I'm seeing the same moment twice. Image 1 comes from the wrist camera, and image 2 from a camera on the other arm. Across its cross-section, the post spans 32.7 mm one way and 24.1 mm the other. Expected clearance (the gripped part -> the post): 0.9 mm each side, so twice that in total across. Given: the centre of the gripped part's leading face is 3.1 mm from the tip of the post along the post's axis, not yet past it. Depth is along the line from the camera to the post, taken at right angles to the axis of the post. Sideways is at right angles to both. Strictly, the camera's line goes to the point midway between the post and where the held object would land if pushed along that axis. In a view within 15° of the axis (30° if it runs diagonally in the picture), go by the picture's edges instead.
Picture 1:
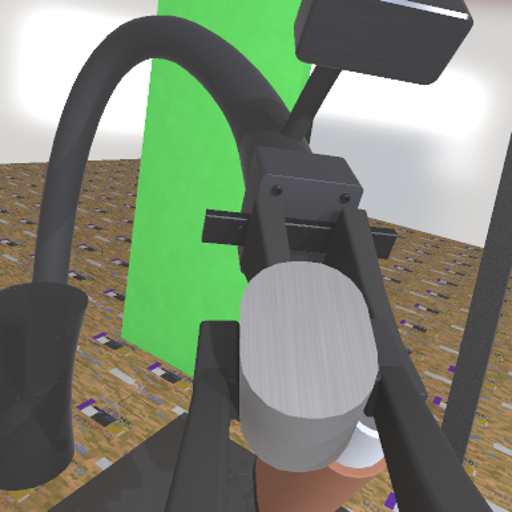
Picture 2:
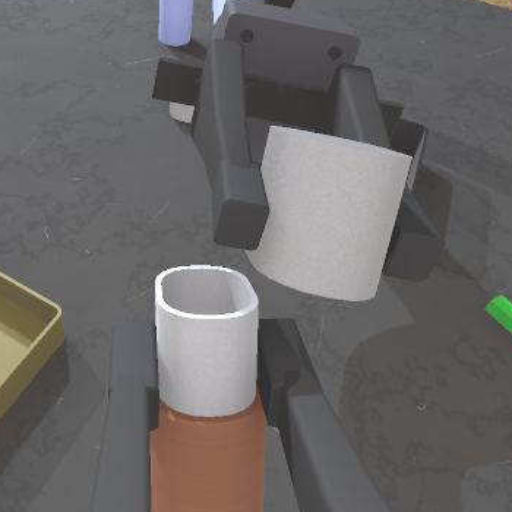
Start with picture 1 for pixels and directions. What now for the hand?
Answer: Tilt the gripped part's rear end 8.0 deg to the right and 7.7 deg further from the camera, pivoting on its leading end. Turn it 2.4 deg anticlockwise, as seen from its rear end. Move the gripped part 15.7 mm to the right and 22.5 mm further from the camera. Then push it straight on.

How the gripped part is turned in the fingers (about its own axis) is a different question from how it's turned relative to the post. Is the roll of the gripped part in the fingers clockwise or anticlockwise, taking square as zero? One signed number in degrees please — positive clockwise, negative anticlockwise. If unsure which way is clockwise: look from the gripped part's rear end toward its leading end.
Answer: 0.0
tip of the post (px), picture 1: (374, 381)
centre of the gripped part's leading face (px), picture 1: (294, 392)
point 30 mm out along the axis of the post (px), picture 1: (417, 329)
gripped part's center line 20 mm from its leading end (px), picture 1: (301, 358)
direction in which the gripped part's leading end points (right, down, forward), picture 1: [-0.04, 0.74, 0.67]
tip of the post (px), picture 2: (204, 289)
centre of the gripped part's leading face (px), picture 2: (305, 267)
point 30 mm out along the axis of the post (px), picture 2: (205, 170)
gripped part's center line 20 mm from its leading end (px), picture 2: (323, 193)
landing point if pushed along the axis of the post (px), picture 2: (304, 278)
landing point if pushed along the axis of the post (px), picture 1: (291, 397)
